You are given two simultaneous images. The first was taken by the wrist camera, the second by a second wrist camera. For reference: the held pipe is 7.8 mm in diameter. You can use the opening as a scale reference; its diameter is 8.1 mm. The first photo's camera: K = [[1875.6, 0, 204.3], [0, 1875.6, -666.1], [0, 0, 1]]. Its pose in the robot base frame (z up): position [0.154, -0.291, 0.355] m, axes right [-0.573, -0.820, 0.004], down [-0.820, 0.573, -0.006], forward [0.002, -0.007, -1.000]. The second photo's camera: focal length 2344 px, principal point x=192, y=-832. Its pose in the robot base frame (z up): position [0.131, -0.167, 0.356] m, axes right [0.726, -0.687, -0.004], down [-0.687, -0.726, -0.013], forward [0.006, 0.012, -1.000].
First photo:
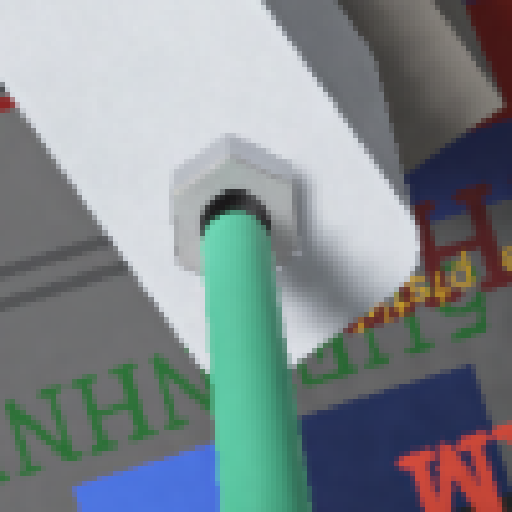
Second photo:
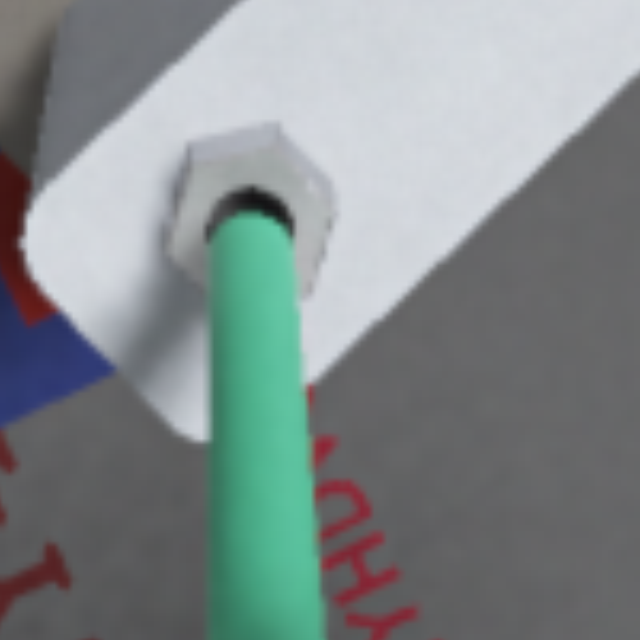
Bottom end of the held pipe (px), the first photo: x=235, y=247
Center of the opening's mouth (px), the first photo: x=235, y=225
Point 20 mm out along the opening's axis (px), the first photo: x=239, y=317
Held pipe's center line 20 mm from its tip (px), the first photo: x=247, y=346
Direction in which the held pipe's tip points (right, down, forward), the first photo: [-0.04, 0.00, 1.00]
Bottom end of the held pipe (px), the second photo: x=250, y=257
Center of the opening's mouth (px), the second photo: x=250, y=232
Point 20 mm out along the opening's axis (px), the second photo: x=255, y=340
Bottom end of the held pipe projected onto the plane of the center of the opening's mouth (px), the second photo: x=249, y=232
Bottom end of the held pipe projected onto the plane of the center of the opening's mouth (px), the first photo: x=235, y=226
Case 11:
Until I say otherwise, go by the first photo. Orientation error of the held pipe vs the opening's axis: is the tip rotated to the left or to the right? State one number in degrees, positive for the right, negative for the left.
-2
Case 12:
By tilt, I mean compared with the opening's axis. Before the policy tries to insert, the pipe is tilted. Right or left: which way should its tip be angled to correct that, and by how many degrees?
Right, 2 degrees
